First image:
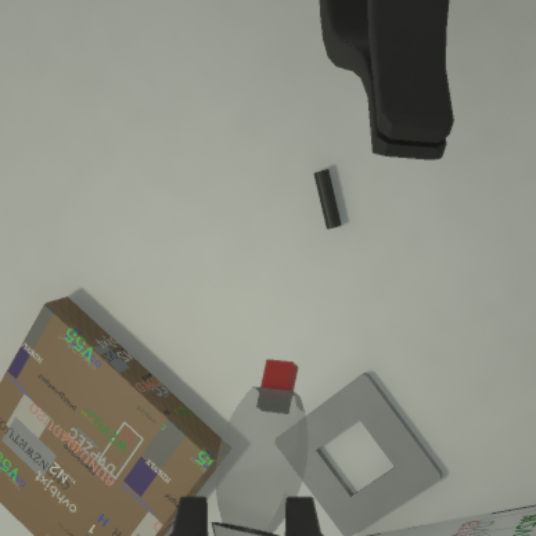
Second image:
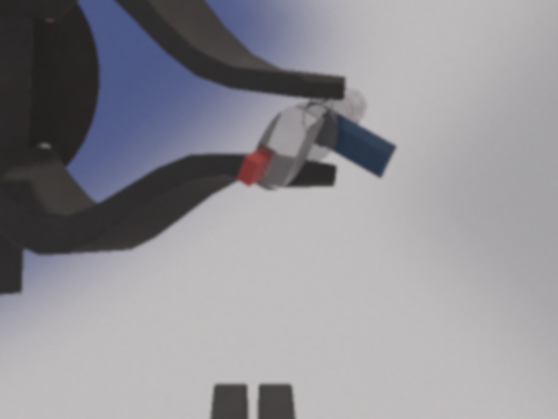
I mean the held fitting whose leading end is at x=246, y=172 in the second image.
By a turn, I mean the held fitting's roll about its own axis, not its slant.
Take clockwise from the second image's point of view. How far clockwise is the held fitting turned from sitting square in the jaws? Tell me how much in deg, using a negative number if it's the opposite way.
23
